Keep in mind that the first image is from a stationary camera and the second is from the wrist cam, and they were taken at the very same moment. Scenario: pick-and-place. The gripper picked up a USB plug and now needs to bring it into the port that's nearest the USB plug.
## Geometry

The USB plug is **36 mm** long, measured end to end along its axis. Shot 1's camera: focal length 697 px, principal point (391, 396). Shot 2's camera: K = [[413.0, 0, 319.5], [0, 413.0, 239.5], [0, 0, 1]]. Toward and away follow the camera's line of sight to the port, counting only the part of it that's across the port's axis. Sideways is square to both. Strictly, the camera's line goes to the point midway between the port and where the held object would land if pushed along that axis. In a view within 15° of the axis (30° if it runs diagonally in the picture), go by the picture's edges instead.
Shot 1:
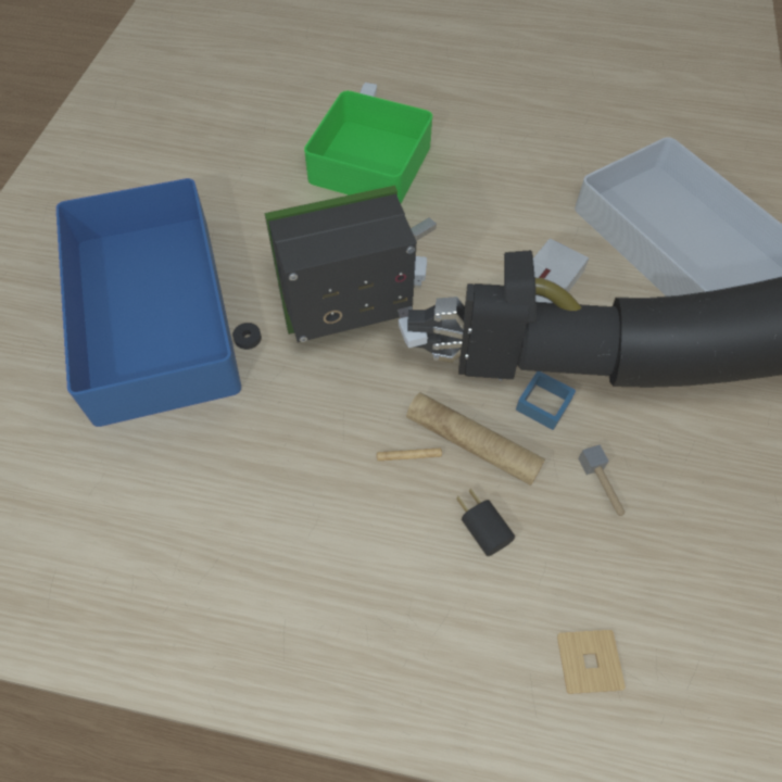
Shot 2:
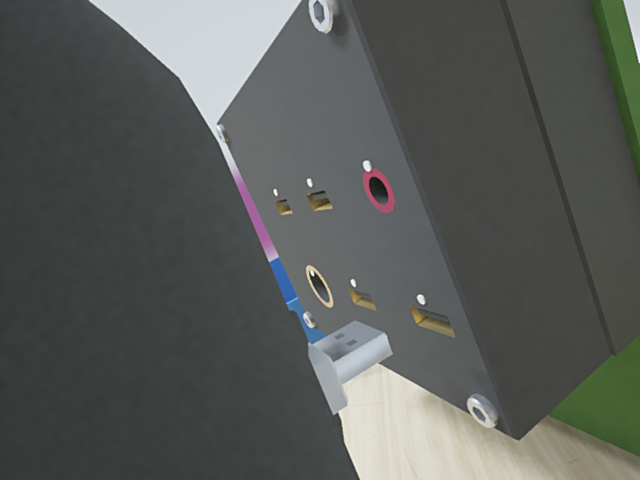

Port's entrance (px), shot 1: (399, 300)
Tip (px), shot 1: (404, 309)
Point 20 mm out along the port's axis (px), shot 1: (407, 318)
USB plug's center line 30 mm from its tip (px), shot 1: (415, 336)
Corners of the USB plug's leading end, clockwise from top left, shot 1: (397, 309), (411, 306), (411, 309), (397, 312)
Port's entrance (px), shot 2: (431, 320)
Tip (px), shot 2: (373, 335)
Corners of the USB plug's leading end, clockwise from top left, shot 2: (355, 319), (385, 332), (394, 353), (362, 338)
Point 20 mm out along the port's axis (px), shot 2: (354, 374)
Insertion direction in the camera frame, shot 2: [0.83, -0.44, 0.35]
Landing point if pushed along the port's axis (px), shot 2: (422, 302)
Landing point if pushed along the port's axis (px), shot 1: (399, 297)
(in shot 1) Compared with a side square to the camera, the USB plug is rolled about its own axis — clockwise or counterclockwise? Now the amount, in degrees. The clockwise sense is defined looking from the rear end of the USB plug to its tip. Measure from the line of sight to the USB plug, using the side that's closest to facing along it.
Unclear from this view: probably between 18° clockwise and 13° counterclockwise. I'd look again from closer, or from another side.
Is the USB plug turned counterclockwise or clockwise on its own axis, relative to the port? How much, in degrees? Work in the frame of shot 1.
Counterclockwise, 1°
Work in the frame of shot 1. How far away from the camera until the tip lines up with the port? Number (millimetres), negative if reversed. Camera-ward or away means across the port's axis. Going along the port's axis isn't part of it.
4.3
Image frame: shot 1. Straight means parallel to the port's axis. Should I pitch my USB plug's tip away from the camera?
No.
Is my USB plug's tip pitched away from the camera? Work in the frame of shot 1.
Yes.
